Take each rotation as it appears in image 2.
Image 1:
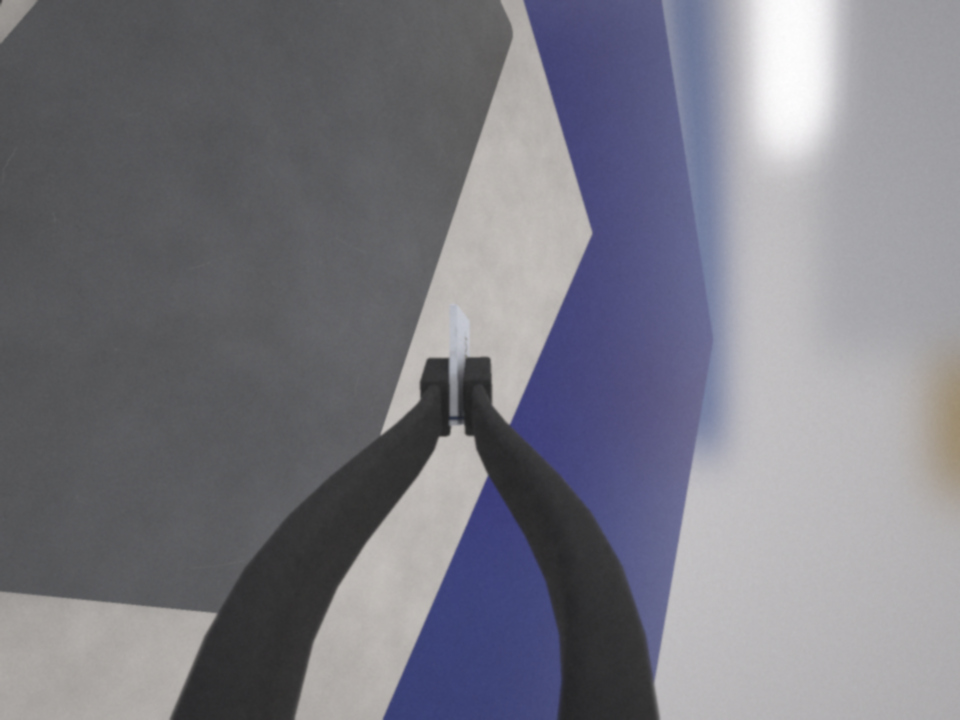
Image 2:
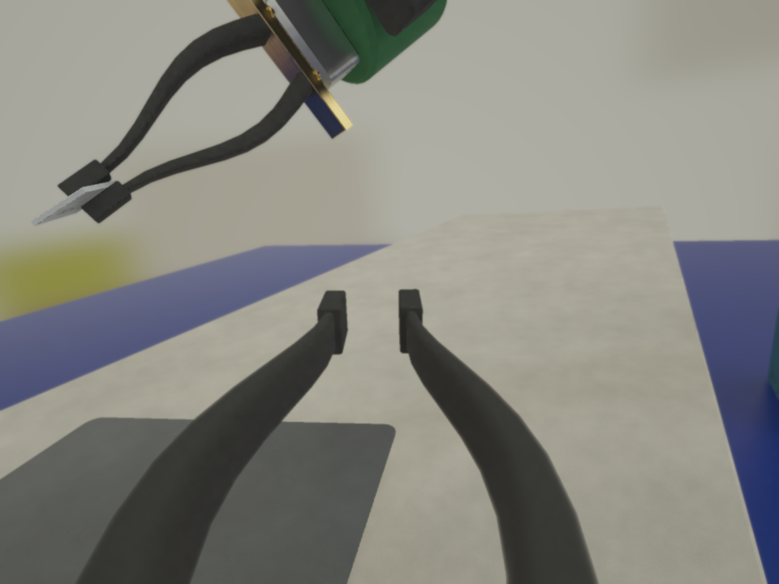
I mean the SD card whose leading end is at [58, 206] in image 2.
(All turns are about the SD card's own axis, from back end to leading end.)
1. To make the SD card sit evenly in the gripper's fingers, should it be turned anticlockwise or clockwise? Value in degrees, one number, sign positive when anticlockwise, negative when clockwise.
6
